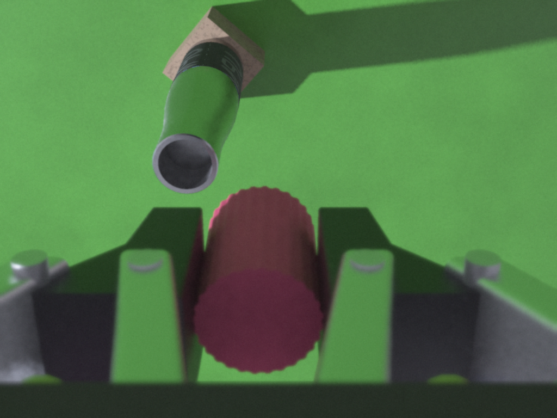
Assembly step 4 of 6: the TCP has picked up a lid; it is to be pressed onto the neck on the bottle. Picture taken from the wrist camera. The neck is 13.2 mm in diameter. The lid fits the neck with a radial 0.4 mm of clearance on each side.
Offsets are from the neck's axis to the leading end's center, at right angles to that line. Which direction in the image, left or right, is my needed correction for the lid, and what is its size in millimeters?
Left, 16.4 mm
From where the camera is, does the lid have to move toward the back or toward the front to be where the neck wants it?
front
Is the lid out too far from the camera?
Yes
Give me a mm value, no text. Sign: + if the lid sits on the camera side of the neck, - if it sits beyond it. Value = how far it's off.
-3.1
